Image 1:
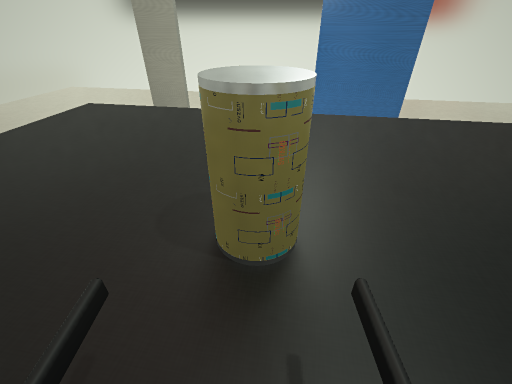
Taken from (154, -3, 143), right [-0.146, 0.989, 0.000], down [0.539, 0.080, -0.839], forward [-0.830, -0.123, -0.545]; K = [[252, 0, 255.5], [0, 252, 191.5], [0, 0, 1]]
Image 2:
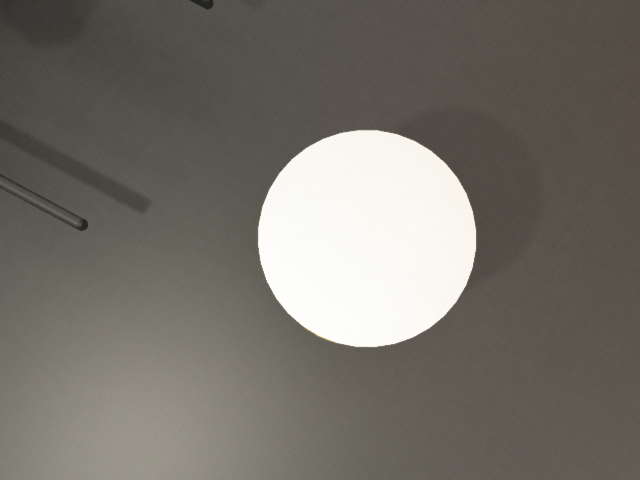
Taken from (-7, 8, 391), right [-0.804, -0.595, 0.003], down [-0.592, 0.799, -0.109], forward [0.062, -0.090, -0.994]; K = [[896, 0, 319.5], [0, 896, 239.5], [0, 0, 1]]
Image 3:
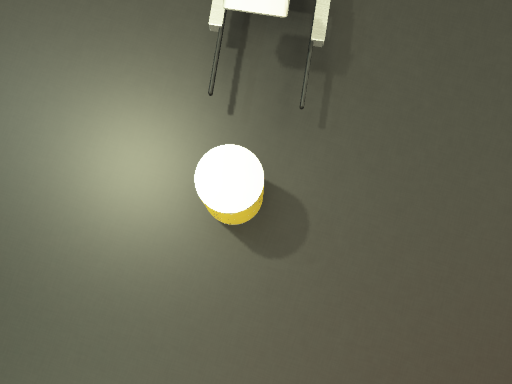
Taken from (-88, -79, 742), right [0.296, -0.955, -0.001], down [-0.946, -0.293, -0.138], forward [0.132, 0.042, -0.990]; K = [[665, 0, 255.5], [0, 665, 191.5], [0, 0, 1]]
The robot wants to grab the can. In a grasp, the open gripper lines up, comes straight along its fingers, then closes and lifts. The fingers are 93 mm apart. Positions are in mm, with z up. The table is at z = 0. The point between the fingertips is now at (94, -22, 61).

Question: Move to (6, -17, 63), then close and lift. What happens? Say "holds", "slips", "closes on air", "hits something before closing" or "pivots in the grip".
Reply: holds
